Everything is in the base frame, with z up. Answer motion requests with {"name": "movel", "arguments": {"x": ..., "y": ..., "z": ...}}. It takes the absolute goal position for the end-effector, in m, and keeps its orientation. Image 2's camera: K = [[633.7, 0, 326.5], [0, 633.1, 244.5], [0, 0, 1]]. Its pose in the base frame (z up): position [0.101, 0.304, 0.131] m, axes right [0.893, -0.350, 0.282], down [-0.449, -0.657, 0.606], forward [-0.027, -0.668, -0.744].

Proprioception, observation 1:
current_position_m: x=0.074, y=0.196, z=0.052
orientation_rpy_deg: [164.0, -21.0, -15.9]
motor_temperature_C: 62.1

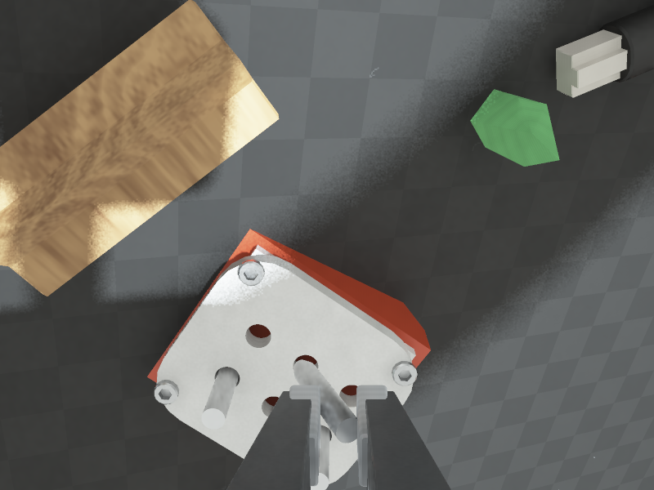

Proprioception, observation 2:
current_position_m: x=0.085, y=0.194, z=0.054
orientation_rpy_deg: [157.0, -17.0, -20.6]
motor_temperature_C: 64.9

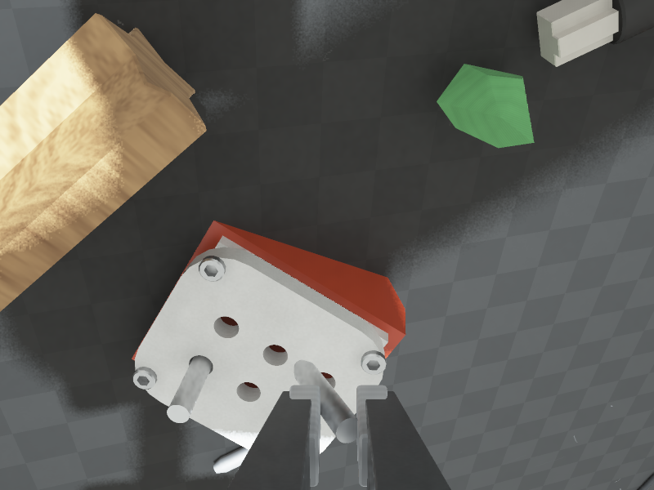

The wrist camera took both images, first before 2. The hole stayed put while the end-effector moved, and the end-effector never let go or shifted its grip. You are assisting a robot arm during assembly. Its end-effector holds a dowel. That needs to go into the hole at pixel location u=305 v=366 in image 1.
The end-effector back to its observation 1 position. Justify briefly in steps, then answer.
Now at x=0.085, y=0.194, z=0.054
Move by x=-0.011, y=0.002, z=-0.002
x: 0.085 - 0.011 = 0.074
y: 0.194 + 0.002 = 0.196
z: 0.054 - 0.002 = 0.052
Answer: {"name": "movel", "arguments": {"x": 0.074, "y": 0.196, "z": 0.052}}

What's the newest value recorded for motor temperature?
64.9 C
